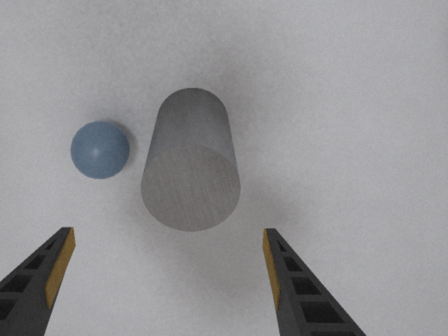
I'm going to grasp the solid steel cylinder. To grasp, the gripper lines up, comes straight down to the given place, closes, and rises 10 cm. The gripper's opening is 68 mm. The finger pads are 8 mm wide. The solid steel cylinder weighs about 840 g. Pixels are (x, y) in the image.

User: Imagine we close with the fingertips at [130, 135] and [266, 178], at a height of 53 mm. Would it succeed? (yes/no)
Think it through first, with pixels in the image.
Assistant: Way in: clear.
The fingers overlap it by 25 mm from their tips.
Width at the pads: 41 mm
Once gripped, the pads press on it head-on.
Weight: about 840 g
Center of mass: [191, 150], 4 mm horizontally from the middle of where it's gripped
The pads can hold that.
Answer: yes
